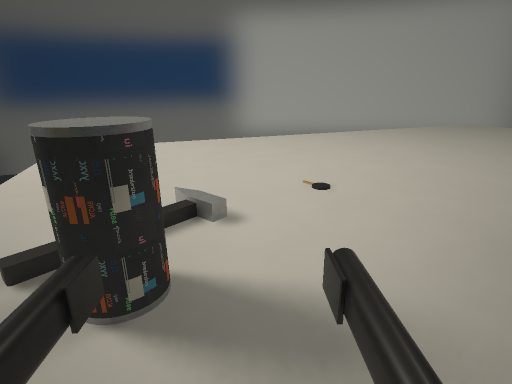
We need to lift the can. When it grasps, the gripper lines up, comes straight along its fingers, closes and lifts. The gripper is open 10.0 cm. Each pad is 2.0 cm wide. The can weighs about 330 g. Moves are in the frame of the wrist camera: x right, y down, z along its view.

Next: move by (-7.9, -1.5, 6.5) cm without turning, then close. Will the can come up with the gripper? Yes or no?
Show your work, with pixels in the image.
Open fingertips: (29, 225) and (182, 221)
Their height above the table: 5.6 cm
Way in: clear.
The fingers overlap it by 3.0 cm from their tips.
Width at the pads: 6.4 cm
Once gripped, the pads press on it about 5° from head-on.
Weight: about 330 g
Center of mass: (110, 214)
The pads can hold that.
Answer: Yes
